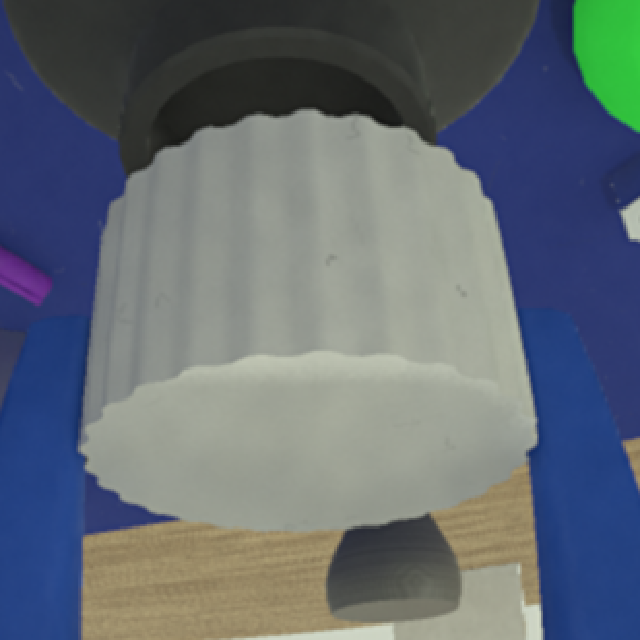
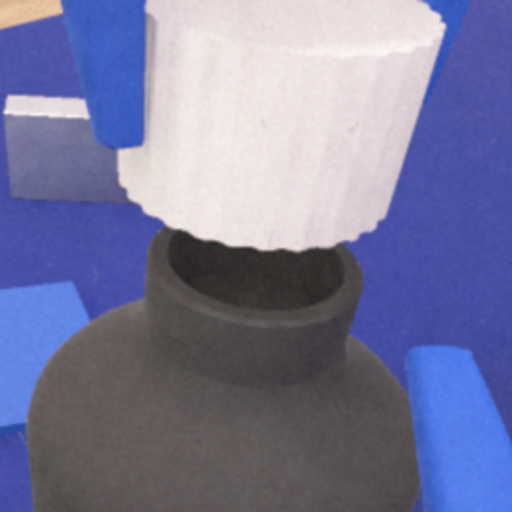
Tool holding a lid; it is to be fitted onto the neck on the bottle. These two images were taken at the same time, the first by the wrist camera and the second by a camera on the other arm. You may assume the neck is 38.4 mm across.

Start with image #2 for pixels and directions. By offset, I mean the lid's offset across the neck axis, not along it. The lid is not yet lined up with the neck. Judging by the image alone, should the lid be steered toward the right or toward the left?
Toward the right

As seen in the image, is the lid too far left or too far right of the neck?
Too far left

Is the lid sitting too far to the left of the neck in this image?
Yes
